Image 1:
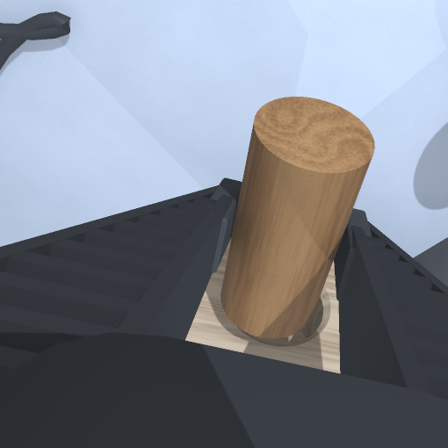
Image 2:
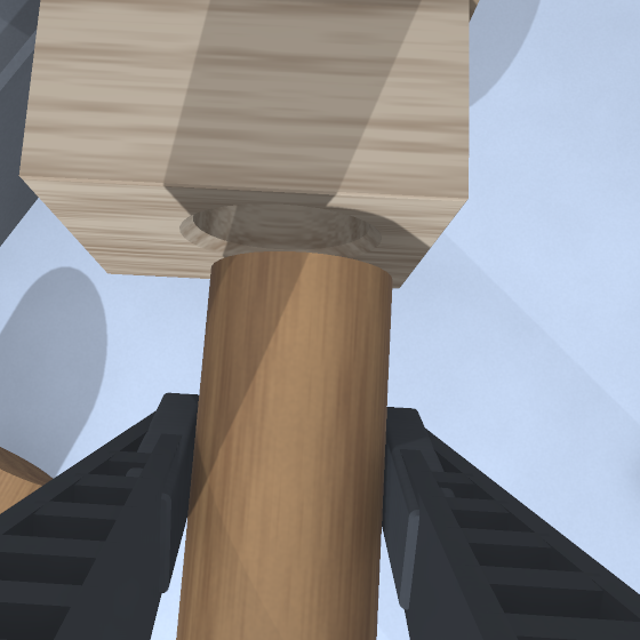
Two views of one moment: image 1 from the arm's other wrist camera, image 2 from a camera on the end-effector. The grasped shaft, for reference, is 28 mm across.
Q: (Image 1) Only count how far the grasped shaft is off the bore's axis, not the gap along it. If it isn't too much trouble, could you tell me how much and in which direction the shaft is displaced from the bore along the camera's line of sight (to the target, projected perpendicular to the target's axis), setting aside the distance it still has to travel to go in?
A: 6 mm toward the camera
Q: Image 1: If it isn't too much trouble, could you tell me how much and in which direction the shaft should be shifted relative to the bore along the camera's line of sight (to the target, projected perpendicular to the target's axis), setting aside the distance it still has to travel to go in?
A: 6 mm away from the camera
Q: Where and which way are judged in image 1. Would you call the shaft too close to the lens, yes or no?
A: Yes
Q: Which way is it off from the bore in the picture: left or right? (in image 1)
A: Left
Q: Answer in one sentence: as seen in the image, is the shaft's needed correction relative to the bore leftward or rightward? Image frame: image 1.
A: Its needed correction is rightward.
